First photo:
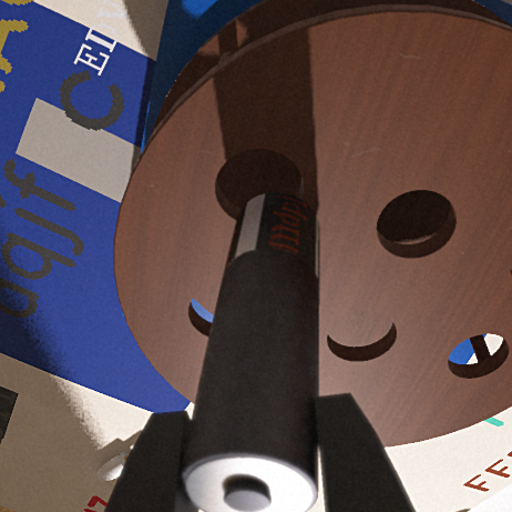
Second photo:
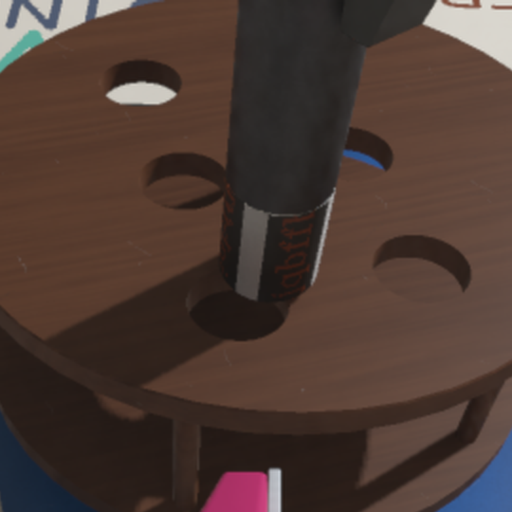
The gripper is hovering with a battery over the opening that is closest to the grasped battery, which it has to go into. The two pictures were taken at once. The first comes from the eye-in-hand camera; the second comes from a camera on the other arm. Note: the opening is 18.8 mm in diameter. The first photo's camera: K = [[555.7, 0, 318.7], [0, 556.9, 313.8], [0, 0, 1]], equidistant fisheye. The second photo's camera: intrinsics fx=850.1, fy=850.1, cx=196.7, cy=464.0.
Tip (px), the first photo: (277, 228)
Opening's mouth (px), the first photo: (259, 188)
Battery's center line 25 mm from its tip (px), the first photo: (268, 301)
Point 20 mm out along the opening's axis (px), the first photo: (257, 243)
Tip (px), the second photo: (267, 265)
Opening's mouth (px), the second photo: (238, 303)
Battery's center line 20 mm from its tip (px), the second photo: (280, 181)
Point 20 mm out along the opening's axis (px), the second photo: (245, 214)
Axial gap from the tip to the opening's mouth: 2.0 mm
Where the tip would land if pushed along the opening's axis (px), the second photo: (266, 273)
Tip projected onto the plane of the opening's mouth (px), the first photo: (277, 223)
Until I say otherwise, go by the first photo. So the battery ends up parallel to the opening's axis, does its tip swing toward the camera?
Yes
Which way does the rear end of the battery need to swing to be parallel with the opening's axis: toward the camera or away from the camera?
Away
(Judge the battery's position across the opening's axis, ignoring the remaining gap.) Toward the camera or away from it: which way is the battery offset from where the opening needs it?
Away
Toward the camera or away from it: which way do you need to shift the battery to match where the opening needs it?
Toward
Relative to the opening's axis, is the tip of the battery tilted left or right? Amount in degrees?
5° right
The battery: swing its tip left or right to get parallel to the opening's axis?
Left
